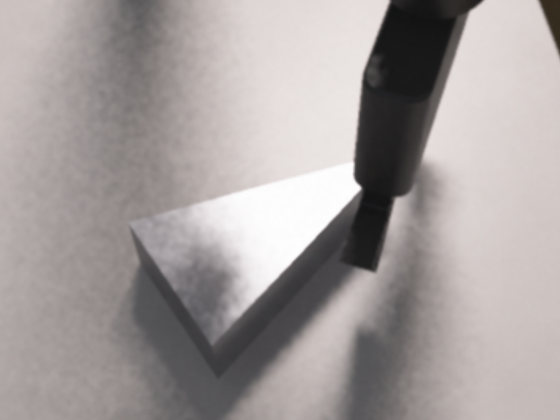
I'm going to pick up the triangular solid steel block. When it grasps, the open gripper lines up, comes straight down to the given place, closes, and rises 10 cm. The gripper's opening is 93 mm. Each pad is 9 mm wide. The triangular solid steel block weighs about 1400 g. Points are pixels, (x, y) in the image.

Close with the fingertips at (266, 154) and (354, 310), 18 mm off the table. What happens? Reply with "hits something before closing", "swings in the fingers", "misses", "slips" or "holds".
swings in the fingers
